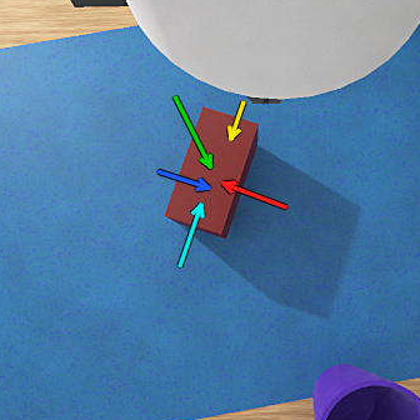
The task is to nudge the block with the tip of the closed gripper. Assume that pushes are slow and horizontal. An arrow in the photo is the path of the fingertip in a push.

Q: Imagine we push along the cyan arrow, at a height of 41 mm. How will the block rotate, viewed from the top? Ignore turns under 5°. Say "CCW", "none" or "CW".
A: none
